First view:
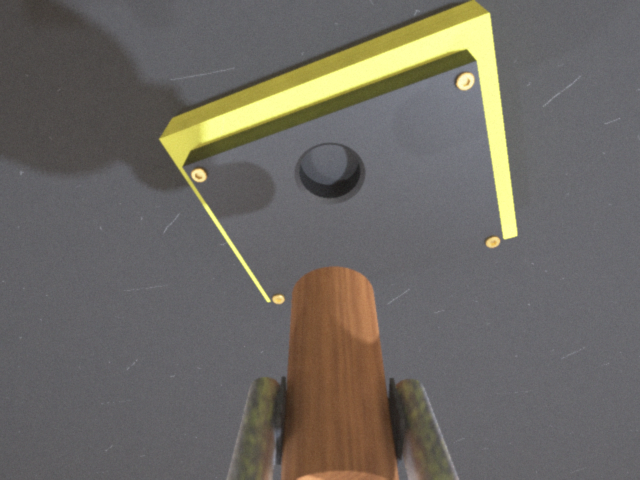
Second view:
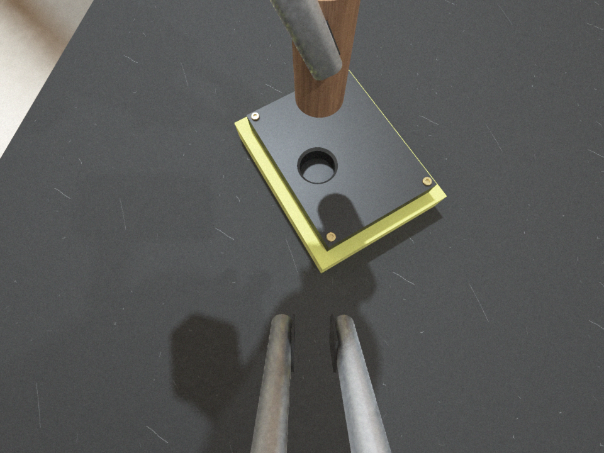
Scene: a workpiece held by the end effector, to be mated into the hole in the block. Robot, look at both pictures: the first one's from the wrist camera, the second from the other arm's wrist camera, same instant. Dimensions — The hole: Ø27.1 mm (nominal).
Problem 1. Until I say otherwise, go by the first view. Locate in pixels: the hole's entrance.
[329, 175]
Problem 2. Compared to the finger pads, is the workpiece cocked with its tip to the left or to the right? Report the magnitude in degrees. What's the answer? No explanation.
left, 1°
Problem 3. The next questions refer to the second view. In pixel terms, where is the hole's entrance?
[317, 165]
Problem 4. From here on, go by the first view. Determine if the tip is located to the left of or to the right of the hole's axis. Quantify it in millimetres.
0 mm
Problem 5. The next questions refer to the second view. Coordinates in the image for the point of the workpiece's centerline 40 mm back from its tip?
[323, 22]
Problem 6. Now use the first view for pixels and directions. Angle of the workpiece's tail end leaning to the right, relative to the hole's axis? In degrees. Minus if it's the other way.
1
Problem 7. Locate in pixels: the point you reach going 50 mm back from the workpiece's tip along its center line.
[338, 462]
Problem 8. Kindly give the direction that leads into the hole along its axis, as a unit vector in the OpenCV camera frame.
[0.00, -0.64, 0.77]
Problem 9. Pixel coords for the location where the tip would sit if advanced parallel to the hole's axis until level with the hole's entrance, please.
[330, 171]
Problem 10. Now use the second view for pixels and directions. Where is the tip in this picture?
[319, 97]
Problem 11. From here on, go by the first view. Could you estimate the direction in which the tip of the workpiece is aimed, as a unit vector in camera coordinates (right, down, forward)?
[-0.01, -0.64, 0.77]
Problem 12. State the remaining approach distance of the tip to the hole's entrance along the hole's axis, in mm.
75 mm
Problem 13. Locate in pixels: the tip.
[332, 296]
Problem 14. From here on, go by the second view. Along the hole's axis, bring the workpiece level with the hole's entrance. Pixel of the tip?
[315, 165]
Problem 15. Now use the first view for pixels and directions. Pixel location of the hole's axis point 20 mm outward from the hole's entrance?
[330, 200]
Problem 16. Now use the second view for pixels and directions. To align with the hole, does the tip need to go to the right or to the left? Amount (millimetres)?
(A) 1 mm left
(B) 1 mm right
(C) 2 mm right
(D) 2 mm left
C
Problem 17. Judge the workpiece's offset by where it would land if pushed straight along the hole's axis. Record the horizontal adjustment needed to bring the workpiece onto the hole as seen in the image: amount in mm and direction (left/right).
2 mm right
